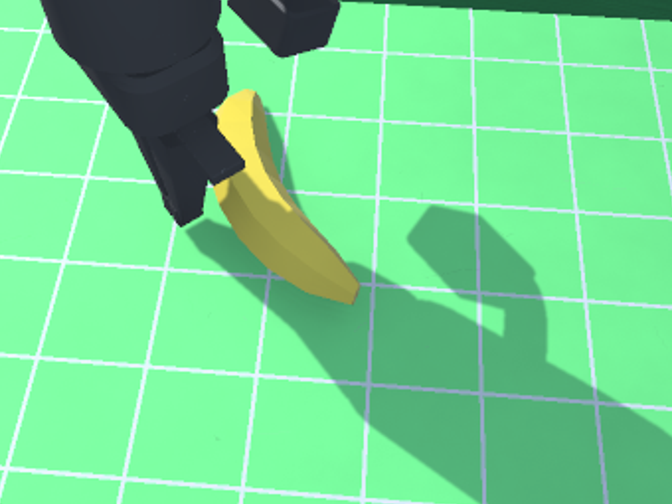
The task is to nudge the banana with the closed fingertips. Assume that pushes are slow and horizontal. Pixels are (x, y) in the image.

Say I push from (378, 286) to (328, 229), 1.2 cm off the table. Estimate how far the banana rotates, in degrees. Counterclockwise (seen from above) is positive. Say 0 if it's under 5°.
0
